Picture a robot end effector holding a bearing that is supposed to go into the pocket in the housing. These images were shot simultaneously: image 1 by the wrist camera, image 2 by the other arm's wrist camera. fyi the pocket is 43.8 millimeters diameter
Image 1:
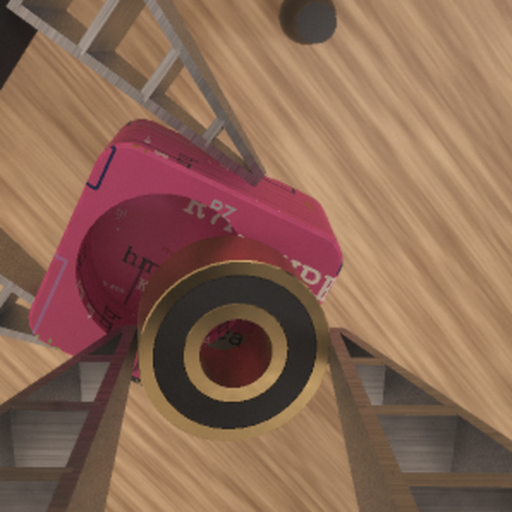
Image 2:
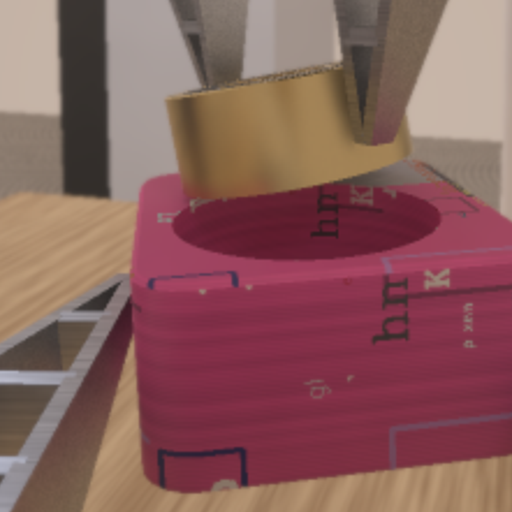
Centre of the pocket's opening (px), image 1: [163, 277]
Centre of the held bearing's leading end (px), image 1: [224, 319]
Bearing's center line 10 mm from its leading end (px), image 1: [230, 337]
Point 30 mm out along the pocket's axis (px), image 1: [147, 343]
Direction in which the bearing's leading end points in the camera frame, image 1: [-0.13, -0.19, 0.97]
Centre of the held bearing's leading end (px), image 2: [298, 168]
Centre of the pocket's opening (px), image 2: [306, 215]
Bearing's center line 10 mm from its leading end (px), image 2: [288, 115]
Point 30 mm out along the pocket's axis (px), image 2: [300, 32]
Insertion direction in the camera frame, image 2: [0.03, 0.99, 0.15]
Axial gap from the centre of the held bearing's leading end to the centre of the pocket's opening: 3.8 mm
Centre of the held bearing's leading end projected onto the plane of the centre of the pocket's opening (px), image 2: [298, 189]
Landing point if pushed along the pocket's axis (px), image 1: [224, 311]
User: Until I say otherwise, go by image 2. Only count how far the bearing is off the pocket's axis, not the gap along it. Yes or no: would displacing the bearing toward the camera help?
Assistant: Yes
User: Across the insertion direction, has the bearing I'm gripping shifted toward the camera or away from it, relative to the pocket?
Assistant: It has shifted away from the camera.
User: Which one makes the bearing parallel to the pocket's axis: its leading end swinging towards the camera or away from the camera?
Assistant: Away
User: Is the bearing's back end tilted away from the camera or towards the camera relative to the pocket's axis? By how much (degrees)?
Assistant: Away, 4°
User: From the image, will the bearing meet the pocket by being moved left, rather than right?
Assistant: No
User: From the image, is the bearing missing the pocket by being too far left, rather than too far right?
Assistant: Yes
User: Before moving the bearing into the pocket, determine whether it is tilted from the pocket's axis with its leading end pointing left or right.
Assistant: Right
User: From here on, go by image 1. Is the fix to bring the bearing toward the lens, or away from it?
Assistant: Toward the lens, 7.4 mm.
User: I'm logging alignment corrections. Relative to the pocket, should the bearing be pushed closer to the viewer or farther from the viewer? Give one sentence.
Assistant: It should be pushed closer to the viewer.
